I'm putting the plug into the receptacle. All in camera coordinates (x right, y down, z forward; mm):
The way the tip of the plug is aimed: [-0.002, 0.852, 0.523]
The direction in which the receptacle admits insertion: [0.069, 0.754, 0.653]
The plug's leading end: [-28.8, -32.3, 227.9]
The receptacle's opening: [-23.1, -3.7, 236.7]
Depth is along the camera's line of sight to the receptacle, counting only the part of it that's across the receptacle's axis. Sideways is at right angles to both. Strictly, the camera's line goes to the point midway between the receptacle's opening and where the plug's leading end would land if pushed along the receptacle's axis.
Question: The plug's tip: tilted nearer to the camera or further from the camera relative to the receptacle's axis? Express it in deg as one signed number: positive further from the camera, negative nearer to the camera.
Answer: -8
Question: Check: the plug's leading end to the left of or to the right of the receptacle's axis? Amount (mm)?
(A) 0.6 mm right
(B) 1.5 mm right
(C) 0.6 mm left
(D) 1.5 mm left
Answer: D
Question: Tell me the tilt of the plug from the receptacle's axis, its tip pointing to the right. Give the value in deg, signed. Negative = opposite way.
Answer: -6
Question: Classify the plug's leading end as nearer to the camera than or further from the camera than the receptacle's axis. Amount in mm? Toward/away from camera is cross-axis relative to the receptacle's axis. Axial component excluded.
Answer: 12.6 mm further
